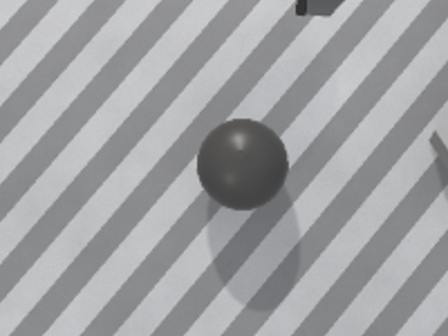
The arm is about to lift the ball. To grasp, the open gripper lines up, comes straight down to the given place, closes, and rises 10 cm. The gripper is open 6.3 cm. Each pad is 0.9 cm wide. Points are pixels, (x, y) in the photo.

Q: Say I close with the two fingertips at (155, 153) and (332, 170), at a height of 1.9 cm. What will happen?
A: It's held firmly, and lifts cleanly.
